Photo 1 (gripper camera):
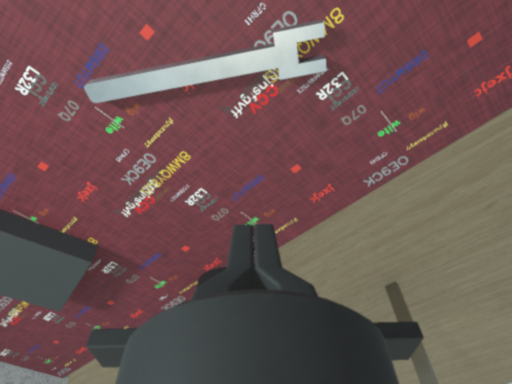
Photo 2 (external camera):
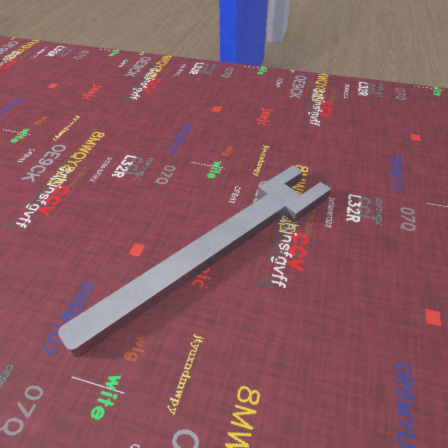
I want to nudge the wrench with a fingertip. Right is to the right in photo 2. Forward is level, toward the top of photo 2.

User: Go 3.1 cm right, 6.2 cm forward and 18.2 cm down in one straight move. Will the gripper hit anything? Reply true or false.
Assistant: true
